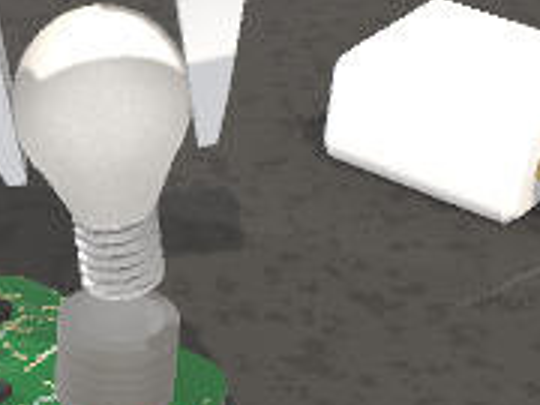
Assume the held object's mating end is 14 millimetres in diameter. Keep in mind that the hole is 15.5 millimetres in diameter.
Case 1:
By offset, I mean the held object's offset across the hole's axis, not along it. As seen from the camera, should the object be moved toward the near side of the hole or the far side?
far

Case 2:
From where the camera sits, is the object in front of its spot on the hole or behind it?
in front

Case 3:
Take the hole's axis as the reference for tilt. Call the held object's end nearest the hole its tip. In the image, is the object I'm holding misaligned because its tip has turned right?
Yes

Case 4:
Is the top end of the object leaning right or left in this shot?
Left.
